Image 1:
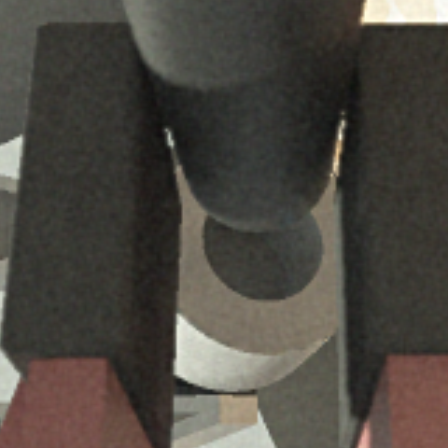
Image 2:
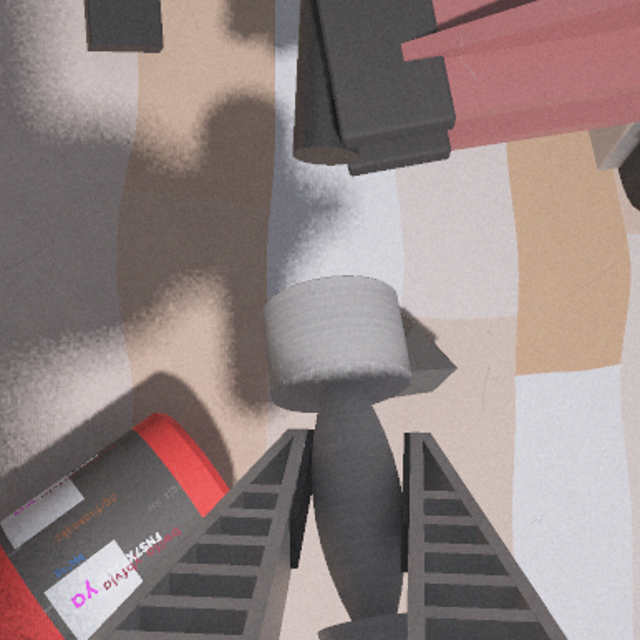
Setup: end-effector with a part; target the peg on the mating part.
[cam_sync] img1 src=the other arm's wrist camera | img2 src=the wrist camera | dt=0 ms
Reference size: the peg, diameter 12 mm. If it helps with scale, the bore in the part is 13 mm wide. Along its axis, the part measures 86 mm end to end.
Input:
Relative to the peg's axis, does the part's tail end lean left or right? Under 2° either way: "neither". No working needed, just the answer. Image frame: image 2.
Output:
right
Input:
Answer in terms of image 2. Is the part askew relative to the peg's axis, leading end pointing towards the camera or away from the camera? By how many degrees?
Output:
away, 17°
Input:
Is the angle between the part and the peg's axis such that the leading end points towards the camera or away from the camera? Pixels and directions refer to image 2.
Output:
away
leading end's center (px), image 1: (263, 241)
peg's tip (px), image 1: (258, 157)
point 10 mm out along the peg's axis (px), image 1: (260, 186)
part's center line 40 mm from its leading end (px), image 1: (186, 346)
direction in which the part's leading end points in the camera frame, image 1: [0.30, -0.44, -0.85]
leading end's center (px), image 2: (330, 305)
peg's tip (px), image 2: (325, 156)
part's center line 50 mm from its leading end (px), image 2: (372, 603)
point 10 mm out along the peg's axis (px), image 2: (323, 210)
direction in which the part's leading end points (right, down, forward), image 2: [-0.15, -0.88, 0.46]
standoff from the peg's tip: 27.2 mm
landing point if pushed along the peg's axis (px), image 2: (336, 156)
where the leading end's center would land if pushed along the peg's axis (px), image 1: (259, 180)
